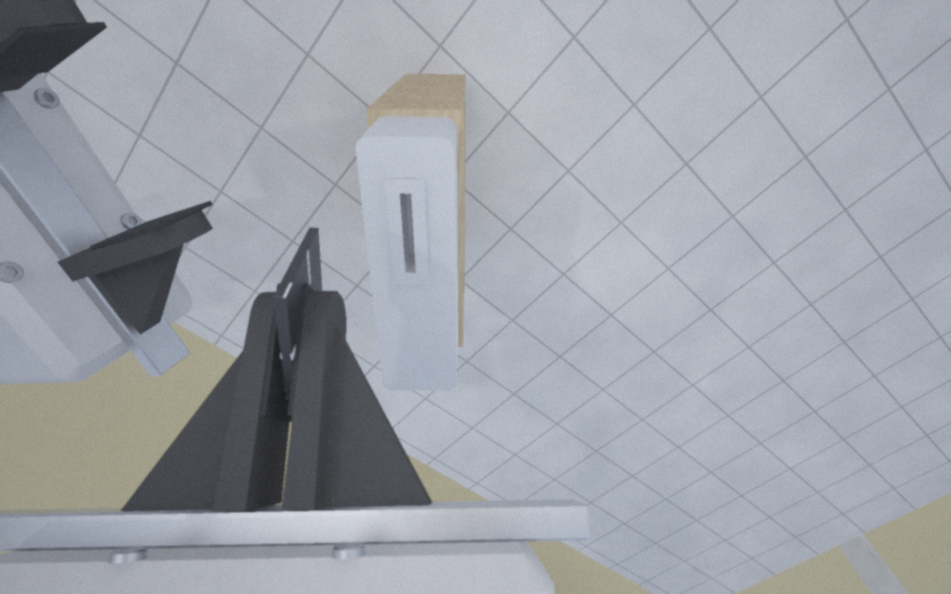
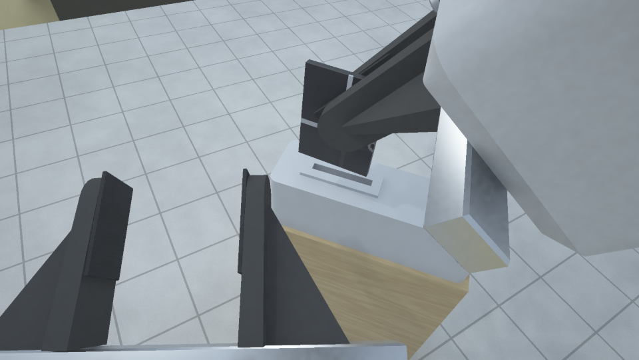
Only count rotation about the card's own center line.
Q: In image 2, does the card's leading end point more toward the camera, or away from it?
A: Away
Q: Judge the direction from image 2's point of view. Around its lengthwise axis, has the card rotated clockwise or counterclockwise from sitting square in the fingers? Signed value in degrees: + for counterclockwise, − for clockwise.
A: -7
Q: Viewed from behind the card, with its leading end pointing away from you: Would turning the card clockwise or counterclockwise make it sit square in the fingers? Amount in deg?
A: Counterclockwise, 7°
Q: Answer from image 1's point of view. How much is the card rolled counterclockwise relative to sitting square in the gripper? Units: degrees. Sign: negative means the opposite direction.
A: -7
